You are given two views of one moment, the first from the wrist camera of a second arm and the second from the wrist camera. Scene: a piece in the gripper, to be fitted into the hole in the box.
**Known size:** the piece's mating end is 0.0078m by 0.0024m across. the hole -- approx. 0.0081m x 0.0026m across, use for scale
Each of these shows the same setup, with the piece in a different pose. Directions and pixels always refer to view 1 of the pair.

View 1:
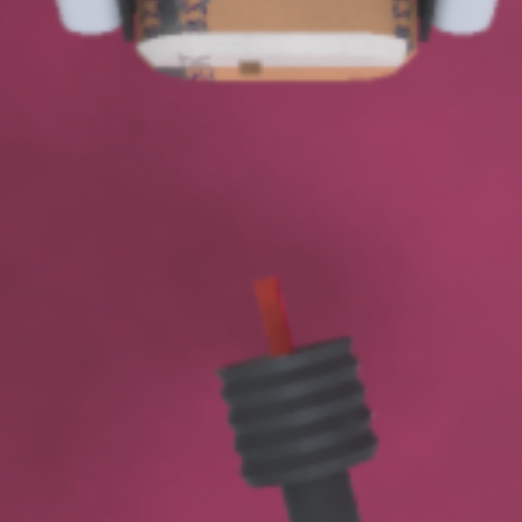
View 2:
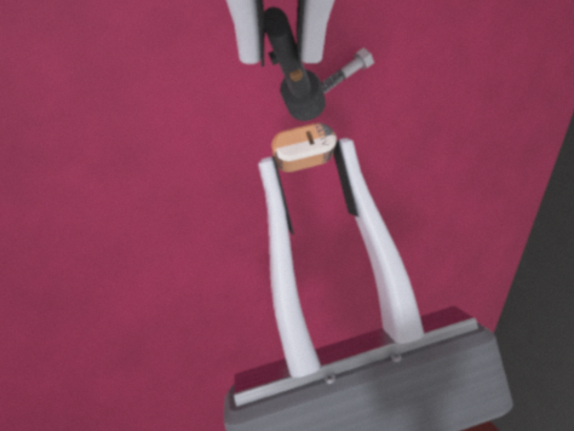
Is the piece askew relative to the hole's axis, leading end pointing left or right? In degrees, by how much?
14° left
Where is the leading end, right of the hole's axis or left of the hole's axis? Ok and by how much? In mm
1.8 mm right
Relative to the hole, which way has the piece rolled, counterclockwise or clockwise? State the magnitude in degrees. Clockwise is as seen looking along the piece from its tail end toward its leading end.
4° counterclockwise
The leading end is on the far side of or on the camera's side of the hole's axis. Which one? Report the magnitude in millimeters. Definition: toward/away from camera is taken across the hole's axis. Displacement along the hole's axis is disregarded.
0.0 mm
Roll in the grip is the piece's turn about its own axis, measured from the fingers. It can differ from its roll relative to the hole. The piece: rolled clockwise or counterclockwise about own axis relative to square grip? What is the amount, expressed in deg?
19° counterclockwise
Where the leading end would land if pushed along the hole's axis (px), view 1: (265, 68)
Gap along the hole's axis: 25.0 mm

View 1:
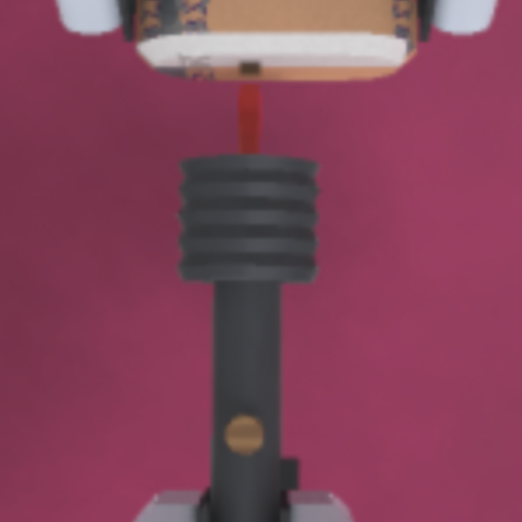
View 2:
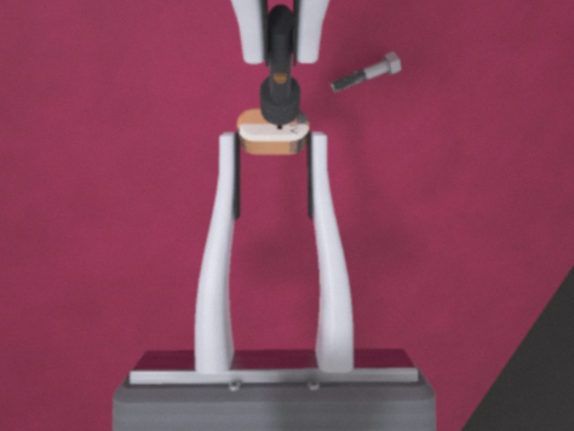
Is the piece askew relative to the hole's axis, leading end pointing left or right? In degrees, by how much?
1° right
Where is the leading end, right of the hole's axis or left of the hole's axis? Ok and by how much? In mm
0.0 mm
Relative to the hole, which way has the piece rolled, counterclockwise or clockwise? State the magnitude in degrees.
0°
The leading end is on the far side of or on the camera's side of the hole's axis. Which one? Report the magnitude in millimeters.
0.0 mm
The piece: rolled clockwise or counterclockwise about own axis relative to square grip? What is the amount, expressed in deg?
0°
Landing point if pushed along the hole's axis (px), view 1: (250, 68)
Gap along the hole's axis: 2.5 mm

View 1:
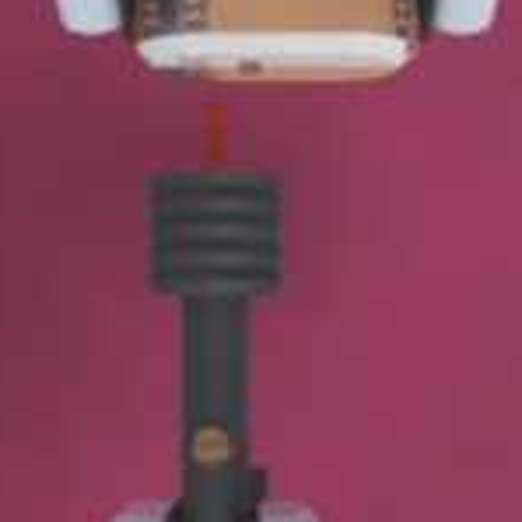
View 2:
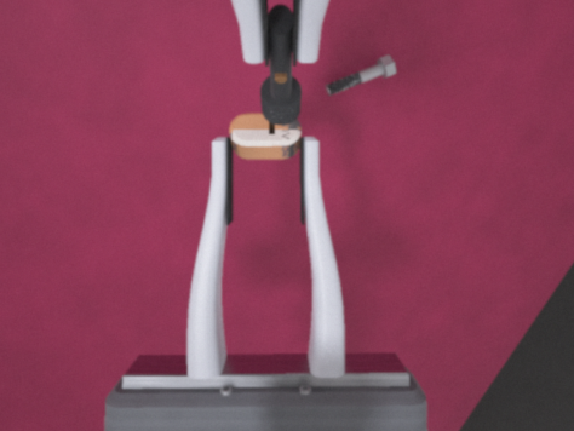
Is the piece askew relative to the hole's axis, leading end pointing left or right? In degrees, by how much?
0°
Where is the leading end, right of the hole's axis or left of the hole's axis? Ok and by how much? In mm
4.1 mm left
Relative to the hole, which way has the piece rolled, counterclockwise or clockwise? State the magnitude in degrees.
0°
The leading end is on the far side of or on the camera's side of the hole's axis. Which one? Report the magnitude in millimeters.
2.2 mm to the far side
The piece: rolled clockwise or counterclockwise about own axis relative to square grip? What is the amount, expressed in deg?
0°
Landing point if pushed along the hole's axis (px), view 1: (215, 72)
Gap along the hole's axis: 4.1 mm
